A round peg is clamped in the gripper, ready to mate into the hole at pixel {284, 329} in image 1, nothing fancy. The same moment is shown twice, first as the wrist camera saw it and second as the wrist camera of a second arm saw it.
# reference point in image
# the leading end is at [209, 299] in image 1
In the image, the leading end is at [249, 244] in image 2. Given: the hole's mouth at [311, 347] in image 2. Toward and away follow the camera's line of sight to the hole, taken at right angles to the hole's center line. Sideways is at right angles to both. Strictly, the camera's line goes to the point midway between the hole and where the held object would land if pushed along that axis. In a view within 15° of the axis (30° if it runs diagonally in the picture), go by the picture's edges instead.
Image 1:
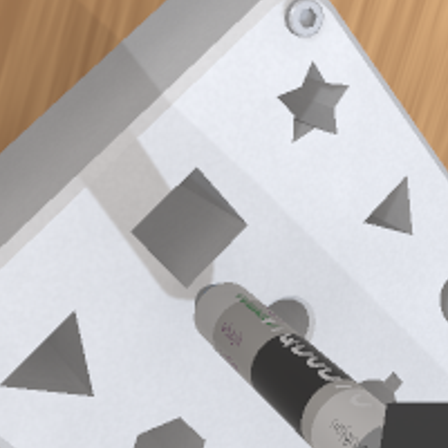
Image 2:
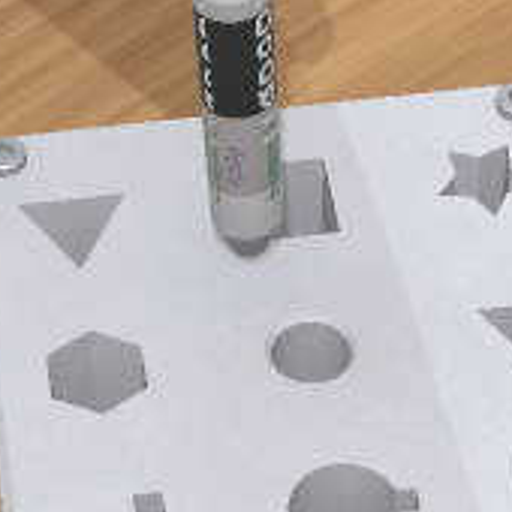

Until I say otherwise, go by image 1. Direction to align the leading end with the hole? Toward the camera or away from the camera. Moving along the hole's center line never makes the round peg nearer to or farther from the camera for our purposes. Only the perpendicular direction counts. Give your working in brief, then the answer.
Image 1: leading end at [209, 299], hole at [284, 329]
Image 2: leading end at [249, 244], hole at [311, 347]
Let g be the gap along the axis, d the offset away from image 1's camera, and s the offset downward in image 1
s ≈ 3.0 mm
In image 1 it looks -11.1 mm out along the axis: 0.6 g + 0.8 d - 0.01 s = -11.1
In image 2 it looks 12.0 mm out along the axis: 0.66 g - 0.71 d - 0.23 s = 12.0
Solving: g = 2.4 mm, d = -15.6 mm
=> away
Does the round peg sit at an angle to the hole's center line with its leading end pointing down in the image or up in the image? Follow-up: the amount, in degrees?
up, 3 degrees
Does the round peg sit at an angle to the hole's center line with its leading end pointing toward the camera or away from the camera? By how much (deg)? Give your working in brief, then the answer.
Leading end at [209, 299]
30 mm back along its center line: [305, 387]
If it were straight, that would be at [318, 382]
The difference has a component of 7.5 px toward the camera
At about 6.48 px/mm, that's 7.5 / 6.48 = 1.2 mm
Its tail end leans asin(1.2 / 30) = 2° that way, so its leading end points away from the camera
=> away, 2 degrees
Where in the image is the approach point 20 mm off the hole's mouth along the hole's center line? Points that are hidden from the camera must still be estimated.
[355, 381]
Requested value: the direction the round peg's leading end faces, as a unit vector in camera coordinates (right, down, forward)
[-0.51, -0.24, 0.83]
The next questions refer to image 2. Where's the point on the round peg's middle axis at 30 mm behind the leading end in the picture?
[235, 49]
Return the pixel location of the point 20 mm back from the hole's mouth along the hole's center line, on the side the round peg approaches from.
[314, 227]
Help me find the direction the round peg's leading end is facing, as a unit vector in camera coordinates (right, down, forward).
[0.06, 0.56, 0.83]
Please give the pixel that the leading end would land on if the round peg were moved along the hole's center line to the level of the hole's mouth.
[249, 257]
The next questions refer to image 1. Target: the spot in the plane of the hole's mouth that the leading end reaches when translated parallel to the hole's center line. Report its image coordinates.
[202, 293]
